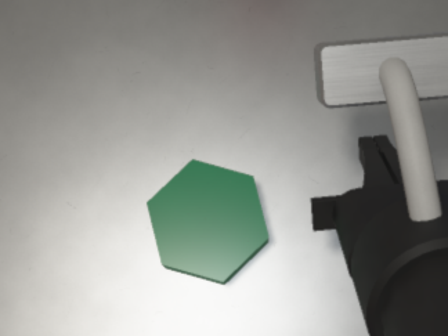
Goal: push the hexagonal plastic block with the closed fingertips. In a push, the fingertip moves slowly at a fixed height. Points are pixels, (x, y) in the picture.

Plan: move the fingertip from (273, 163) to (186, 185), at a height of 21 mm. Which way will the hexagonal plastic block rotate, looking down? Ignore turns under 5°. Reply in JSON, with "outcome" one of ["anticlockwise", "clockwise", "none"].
{"outcome": "anticlockwise"}
